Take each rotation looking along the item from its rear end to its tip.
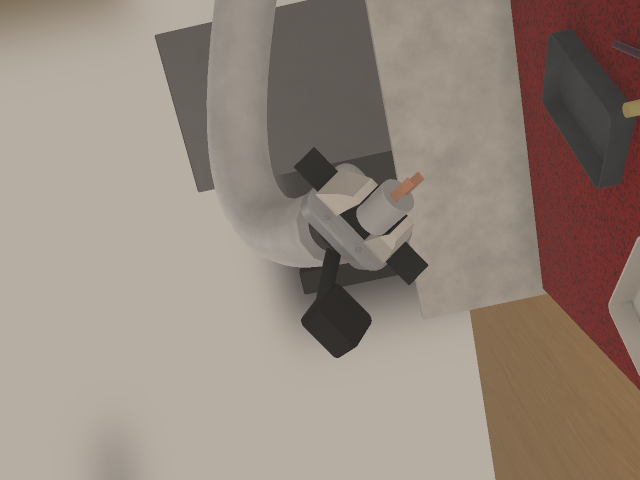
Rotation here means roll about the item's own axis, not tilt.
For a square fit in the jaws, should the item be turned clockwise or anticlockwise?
Clockwise
